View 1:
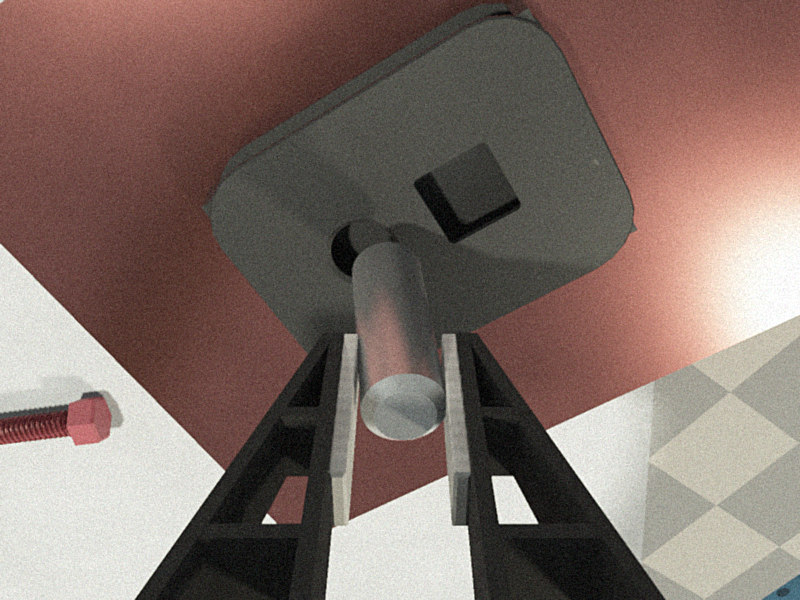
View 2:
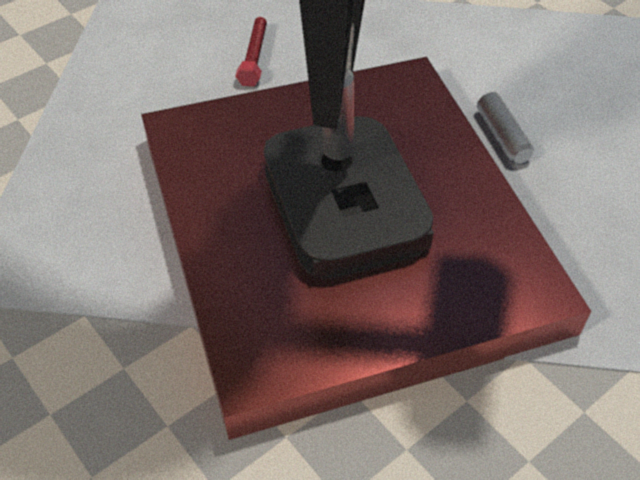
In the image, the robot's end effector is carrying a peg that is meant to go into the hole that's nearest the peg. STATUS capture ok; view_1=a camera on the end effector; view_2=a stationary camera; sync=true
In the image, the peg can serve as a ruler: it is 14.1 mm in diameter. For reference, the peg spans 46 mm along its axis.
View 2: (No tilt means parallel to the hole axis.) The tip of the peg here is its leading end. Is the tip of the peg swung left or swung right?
It's swung right.
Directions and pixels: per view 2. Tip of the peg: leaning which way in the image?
Right
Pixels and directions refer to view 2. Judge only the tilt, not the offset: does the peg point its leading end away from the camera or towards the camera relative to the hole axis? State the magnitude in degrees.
Away, 2°
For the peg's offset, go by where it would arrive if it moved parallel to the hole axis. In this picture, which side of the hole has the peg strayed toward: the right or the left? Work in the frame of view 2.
It has strayed toward the right.
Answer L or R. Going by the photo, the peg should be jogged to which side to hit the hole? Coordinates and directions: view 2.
L
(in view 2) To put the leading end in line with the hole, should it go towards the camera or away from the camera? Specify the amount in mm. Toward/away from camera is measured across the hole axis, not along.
Away, 5 mm
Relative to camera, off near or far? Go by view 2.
Near
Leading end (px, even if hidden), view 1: (385, 267)
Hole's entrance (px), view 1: (363, 252)
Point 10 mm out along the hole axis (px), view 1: (362, 275)
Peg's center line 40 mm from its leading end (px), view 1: (402, 392)
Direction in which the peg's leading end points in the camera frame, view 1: [-0.08, -0.55, 0.83]
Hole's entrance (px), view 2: (336, 159)
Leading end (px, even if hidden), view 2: (338, 151)
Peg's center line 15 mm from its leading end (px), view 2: (338, 128)
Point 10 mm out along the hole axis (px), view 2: (336, 143)
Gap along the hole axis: 10 mm
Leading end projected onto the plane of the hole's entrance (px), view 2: (338, 167)
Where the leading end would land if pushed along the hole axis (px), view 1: (385, 244)
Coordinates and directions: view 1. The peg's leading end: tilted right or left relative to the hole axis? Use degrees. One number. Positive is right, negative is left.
-3
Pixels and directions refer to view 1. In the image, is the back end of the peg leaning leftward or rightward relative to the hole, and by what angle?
Rightward, 3°
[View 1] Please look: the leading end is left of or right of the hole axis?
Right
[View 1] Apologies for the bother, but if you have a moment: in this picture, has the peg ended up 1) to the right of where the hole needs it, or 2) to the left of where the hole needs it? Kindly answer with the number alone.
1
